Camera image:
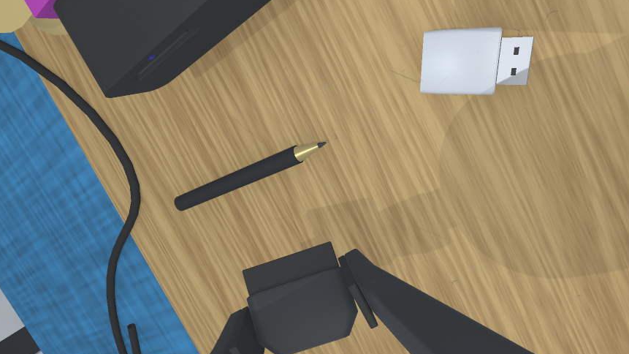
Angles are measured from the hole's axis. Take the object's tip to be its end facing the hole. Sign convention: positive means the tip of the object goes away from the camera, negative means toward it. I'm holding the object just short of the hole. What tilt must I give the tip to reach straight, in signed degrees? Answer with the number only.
-18
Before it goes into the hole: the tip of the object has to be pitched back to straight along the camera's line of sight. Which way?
Toward the lens
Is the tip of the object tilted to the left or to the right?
The tip is tilted to the right.
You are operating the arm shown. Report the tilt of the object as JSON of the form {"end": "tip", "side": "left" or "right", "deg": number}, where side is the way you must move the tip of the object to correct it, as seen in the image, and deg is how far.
{"end": "tip", "side": "left", "deg": 12}
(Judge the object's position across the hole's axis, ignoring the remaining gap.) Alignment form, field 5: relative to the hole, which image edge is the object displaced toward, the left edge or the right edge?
Right edge
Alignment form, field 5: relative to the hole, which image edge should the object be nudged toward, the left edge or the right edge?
Left edge
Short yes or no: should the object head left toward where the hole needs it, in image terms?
Yes
